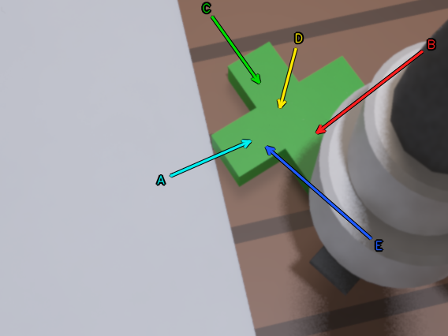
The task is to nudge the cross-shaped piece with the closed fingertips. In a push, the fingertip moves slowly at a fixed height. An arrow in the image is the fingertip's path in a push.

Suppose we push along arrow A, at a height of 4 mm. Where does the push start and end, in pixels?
From [171, 175] to [249, 141]

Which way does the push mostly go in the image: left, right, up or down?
right

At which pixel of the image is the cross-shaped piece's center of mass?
[291, 121]

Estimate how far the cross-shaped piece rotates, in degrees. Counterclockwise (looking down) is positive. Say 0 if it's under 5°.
0
